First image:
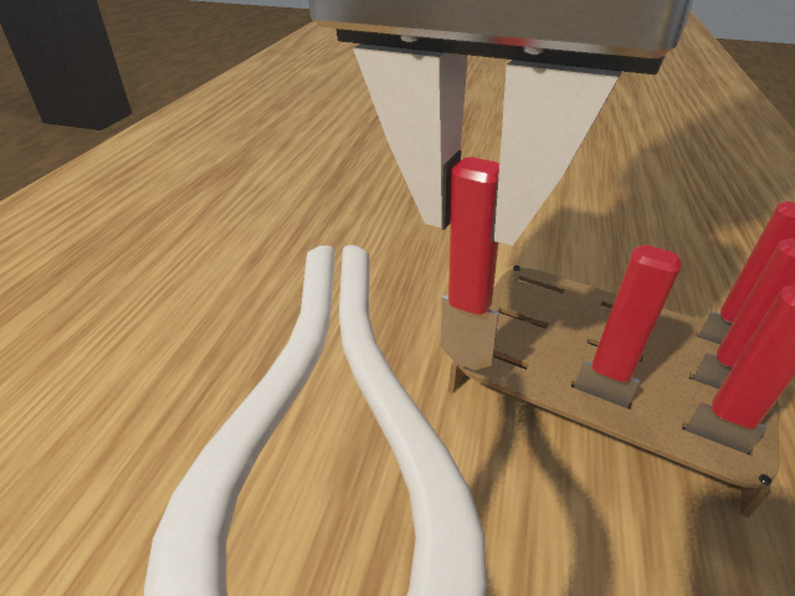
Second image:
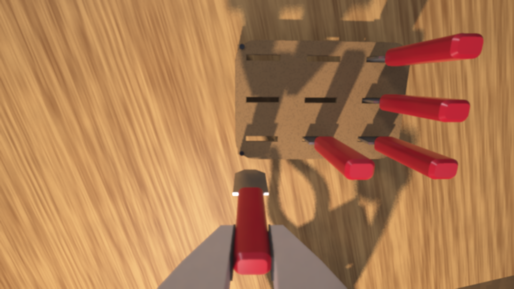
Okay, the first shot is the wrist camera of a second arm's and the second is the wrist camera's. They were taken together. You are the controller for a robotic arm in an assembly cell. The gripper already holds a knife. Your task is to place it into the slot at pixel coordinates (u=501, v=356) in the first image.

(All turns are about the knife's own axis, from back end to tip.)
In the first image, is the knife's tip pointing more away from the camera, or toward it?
Away
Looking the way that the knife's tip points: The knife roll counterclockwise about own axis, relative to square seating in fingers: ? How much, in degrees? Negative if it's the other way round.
0
